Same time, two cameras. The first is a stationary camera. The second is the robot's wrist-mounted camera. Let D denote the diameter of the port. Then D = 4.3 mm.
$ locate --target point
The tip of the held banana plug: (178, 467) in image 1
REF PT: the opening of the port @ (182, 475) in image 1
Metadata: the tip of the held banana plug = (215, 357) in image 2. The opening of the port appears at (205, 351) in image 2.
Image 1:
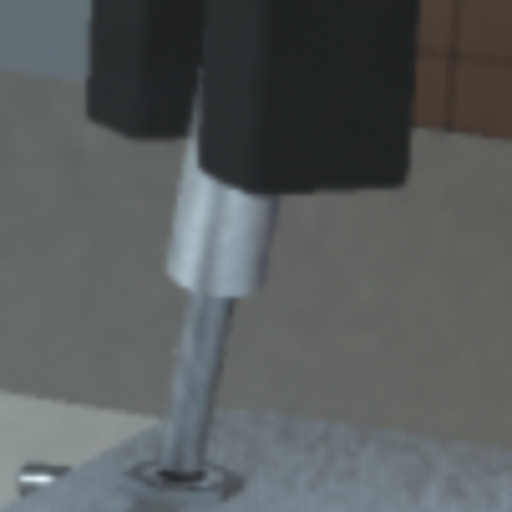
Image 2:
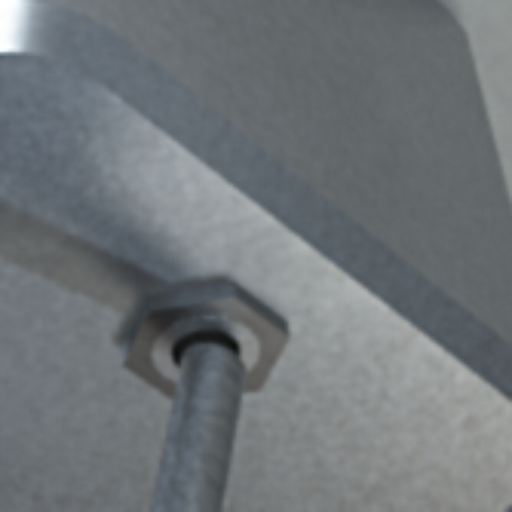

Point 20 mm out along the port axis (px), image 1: (198, 236)
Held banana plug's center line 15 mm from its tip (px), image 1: (209, 306)
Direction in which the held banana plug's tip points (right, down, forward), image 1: [-0.13, 0.83, 0.54]
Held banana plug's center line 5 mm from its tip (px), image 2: (201, 432)
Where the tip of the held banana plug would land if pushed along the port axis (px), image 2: (215, 349)
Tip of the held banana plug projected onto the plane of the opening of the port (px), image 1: (178, 473)
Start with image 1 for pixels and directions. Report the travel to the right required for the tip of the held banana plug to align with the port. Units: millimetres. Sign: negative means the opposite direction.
0.4
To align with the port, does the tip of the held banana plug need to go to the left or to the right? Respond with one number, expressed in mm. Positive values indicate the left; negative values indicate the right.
-0.4
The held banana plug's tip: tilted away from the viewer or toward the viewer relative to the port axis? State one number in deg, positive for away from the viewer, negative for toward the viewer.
14
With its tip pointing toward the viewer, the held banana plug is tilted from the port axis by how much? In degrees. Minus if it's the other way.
-14
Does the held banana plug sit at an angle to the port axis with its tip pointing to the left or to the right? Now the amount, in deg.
6 deg left
